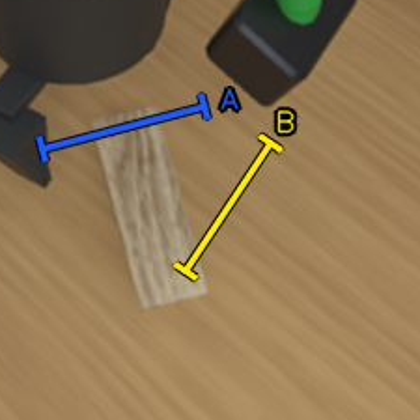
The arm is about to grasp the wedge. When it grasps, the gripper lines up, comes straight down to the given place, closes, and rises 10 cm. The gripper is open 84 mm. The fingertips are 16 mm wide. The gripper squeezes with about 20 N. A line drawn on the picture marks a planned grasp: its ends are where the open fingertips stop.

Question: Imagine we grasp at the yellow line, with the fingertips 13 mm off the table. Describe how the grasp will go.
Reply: The fingers miss it, and close on air.
